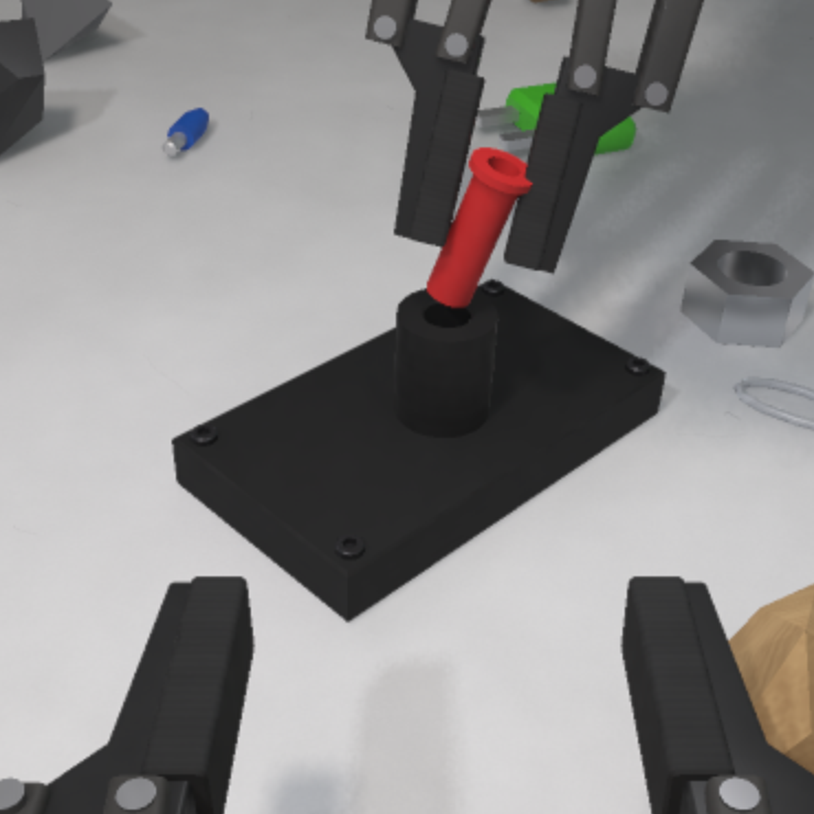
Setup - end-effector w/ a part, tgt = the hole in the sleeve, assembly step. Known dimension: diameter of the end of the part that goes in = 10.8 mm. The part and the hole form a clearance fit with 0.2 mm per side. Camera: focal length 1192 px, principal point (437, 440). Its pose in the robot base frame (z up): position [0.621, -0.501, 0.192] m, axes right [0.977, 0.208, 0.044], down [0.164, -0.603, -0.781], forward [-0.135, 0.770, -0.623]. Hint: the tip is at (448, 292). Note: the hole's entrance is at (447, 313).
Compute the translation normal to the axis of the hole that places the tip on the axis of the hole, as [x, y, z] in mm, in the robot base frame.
[0.0, 0.0, 0.0]

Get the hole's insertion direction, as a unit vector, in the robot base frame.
[0.00, 0.00, -1.00]

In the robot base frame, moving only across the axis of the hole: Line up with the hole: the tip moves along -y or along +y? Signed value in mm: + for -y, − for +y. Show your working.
Move right ≈ 0.0 mm, along [0.99, 0.17, 0.00]
Move farther from the camera ≈ -0.1 mm, along [-0.17, 0.99, 0.00]
y: 0.0 × 0.17 + -0.1 × 0.99 = -0.1 mm
Final answer: 0.1

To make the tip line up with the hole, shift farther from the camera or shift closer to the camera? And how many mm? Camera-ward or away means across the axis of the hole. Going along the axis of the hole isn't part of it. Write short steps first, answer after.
Tip at (448, 292), hole at (447, 313)
Gap along the axis ≈ 5.6 mm
Pushed straight in, it lands at (447, 313)
Its miss has a component of 0.1 px farther from the camera
Scale that way ≈ 2.32 px/mm
Offset = 0.1 / 2.32 = 0.0 mm
Final answer: 0.0 mm

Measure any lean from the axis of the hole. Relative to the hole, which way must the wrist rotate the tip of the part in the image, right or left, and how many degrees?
Right, 18 degrees

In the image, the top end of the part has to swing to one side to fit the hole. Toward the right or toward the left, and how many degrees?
Toward the left, 18°
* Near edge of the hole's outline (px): (446, 326)
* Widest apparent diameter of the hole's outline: 48 px
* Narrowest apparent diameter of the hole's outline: 26 px
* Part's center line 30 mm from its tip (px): (497, 181)
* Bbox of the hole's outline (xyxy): [423, 300, 471, 326]
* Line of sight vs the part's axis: 59°
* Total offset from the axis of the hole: 0.1 mm
